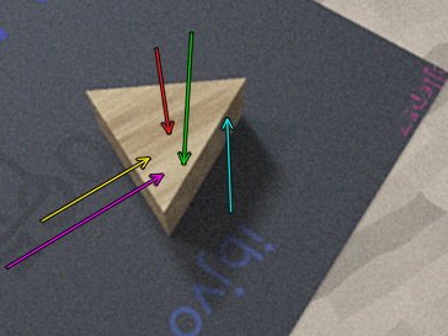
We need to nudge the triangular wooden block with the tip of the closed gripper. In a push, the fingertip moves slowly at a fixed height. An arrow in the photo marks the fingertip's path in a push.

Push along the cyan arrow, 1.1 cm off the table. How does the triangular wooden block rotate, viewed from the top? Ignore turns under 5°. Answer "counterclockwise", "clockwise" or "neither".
counterclockwise
